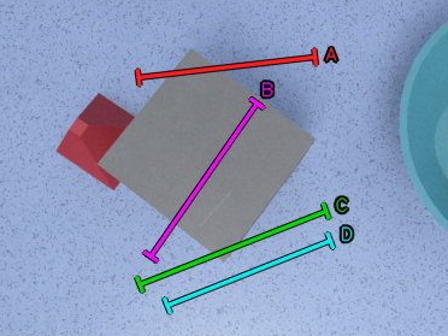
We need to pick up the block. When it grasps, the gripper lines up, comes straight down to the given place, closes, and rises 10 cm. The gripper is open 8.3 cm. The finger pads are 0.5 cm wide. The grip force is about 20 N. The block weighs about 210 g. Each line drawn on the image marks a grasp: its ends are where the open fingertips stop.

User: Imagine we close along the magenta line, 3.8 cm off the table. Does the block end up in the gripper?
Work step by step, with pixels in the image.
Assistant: Open fingertips: (150, 256) and (257, 103)
Way in: clear.
The fingers overlap it by 2.2 cm from their tips.
Width at the pads: 5.9 cm
Once gripped, the pads press on it head-on.
Weight: about 210 g
Center of mass: (215, 162), 0.2 cm horizontally from the middle of where it's gripped
The pads can hold that.
Answer: Yes
